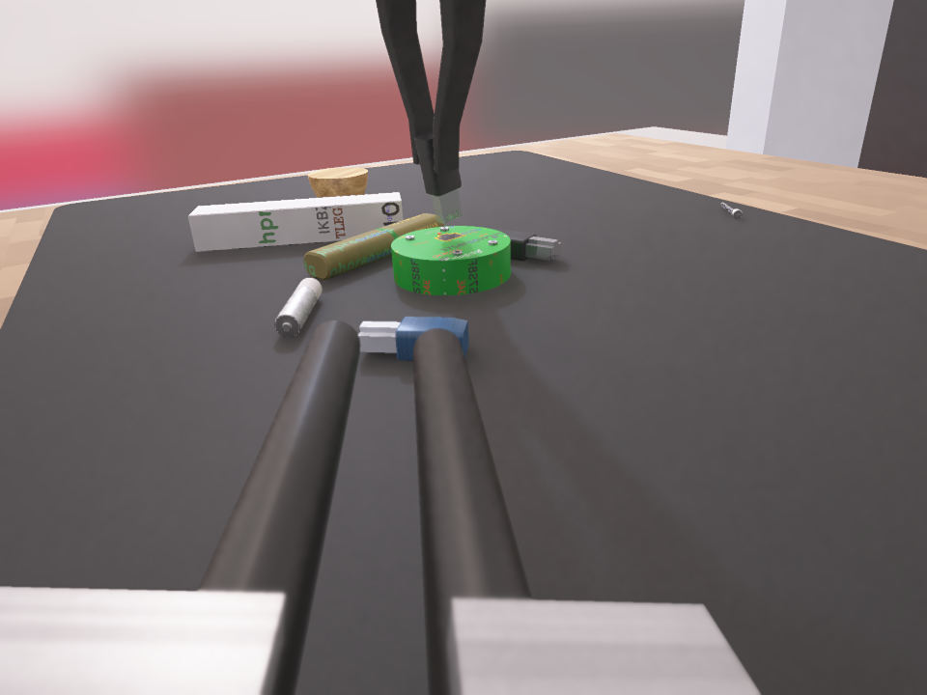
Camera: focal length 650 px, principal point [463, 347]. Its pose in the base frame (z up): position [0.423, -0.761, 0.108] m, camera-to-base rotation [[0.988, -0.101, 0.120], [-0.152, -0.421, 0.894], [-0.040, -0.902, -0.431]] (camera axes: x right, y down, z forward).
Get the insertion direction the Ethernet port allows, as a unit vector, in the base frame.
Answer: [0.00, 0.00, -1.00]

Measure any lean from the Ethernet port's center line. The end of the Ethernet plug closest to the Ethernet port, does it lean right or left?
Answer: It leans right.

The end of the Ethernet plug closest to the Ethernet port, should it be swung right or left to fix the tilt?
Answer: It should be swung left.

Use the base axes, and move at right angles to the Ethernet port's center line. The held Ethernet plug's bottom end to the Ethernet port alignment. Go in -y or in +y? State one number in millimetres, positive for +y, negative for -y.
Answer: -0.9

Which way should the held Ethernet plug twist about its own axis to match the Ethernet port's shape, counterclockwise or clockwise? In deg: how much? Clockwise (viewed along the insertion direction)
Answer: 2° counterclockwise

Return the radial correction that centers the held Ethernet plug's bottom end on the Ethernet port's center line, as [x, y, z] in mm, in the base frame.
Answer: [-0.3, -0.9, 0.0]

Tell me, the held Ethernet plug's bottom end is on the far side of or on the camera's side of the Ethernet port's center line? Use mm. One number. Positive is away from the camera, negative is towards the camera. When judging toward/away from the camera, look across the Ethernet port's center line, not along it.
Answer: +0.9

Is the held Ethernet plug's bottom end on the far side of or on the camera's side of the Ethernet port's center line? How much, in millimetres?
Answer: 0.9 mm to the far side

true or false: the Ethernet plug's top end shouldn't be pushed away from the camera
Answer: false

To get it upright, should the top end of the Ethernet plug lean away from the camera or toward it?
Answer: away
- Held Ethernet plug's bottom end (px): [449, 218]
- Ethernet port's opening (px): [450, 237]
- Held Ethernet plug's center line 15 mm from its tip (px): [444, 189]
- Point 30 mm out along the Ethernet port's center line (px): [447, 176]
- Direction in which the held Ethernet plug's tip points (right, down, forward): [0.17, 0.83, 0.54]
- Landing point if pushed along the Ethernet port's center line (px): [450, 236]
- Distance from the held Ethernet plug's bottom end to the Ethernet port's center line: 0.9 mm
